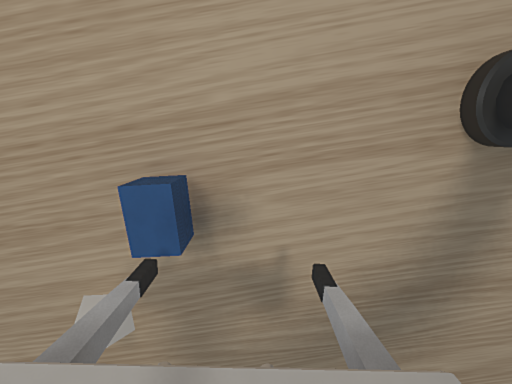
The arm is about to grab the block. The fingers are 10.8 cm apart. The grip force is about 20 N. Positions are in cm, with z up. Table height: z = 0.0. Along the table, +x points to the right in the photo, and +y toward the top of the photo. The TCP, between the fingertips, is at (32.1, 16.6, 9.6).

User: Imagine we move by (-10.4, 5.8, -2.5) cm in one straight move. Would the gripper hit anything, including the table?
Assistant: No
